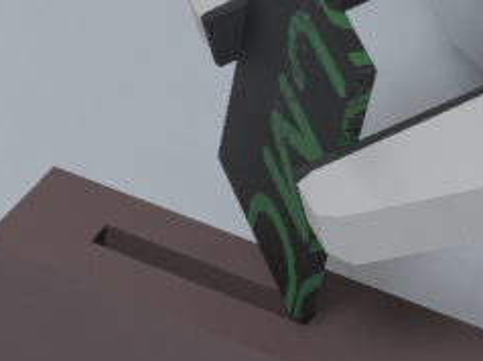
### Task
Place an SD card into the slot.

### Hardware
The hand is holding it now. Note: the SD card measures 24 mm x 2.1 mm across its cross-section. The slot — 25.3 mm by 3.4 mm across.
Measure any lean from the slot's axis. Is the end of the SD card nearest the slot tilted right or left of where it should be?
left
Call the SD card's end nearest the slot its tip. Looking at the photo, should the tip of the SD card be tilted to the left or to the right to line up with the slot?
To the right.
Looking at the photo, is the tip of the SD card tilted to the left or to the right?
To the left.
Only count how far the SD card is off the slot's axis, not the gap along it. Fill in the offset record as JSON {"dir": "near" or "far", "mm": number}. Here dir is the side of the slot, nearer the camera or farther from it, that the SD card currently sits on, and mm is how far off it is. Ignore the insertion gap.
{"dir": "far", "mm": 2.7}
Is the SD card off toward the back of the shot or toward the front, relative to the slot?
Toward the back
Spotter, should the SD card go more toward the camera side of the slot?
Yes
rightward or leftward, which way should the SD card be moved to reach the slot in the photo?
leftward
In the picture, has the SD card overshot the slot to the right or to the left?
It has overshot to the right.
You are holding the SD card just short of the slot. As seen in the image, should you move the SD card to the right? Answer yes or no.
No
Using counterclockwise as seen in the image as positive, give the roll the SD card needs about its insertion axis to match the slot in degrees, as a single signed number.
43
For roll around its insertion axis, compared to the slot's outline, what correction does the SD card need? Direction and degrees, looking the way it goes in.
Counterclockwise 43°
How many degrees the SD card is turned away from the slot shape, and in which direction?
43° clockwise
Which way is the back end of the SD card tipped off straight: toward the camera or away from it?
The back end is tipped toward the camera.
